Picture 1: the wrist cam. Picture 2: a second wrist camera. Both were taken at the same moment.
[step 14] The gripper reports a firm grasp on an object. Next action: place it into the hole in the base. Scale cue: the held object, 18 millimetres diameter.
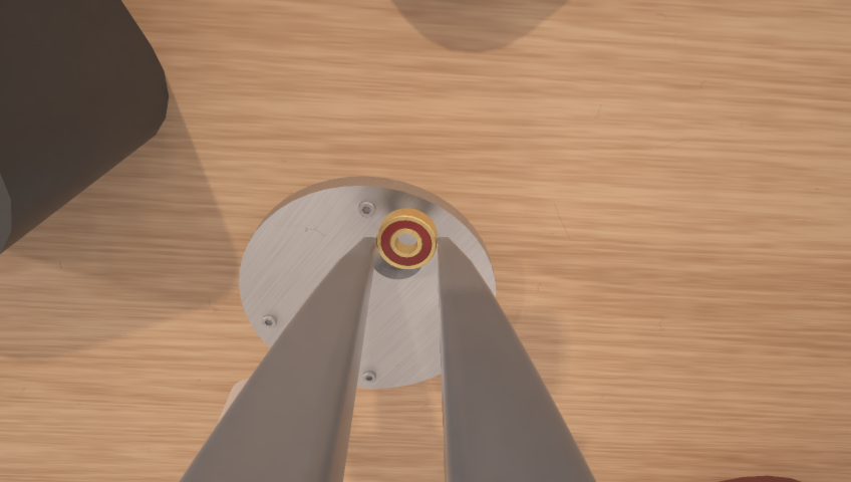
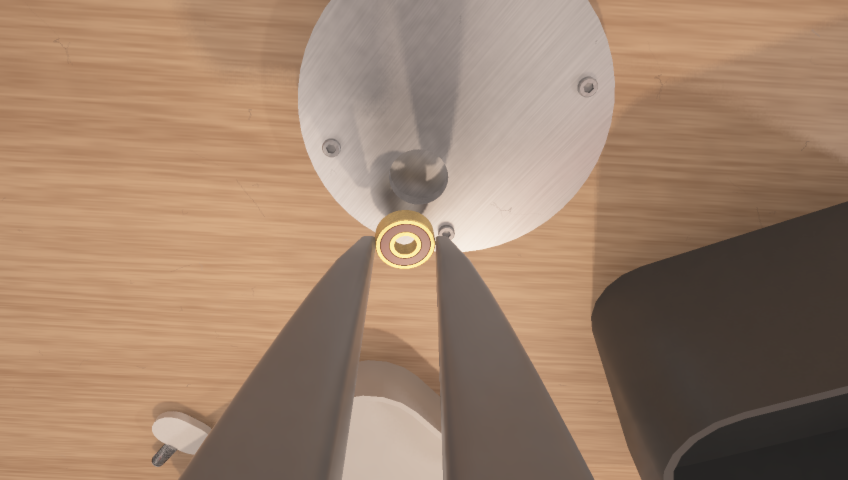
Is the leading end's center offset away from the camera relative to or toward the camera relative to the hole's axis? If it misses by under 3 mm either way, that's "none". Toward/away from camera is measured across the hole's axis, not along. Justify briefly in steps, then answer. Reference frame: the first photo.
The first photo: leading end at (408, 235), hole at (397, 257)
The second photo: leading end at (404, 235), hole at (418, 177)
Let g be the gap along the axis, d the offset away from the first photo's camera, and s the offset to the right in the first photo
s ≈ 3.0 mm
In the first photo it looks -7.1 mm out along the axis: 0.56 g + 0.83 d - 0.01 s = -7.1
In the second photo it looks 17.6 mm out along the axis: 0.38 g - 0.92 d - 0.05 s = 17.6
Solving: g = 9.9 mm, d = -15.2 mm
Answer: Toward

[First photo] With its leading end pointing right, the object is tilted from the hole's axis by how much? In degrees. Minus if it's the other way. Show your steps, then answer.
Leading end at (408, 235)
10 mm back along its center line: (404, 250)
If it were straight, that would be at (407, 253)
The difference has a component of 3.1 px left
At about 3.47 px/mm, that's 3.1 / 3.47 = 0.9 mm
Its tail end leans asin(0.9 / 10) = 5° that way, so its leading end points right
Answer: 5
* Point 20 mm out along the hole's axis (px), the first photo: (394, 294)
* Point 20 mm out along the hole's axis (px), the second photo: (417, 205)
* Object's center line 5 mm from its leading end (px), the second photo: (405, 244)
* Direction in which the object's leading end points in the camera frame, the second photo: [-0.08, -0.56, 0.82]
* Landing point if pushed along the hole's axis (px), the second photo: (405, 220)
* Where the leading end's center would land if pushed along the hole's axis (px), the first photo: (409, 219)
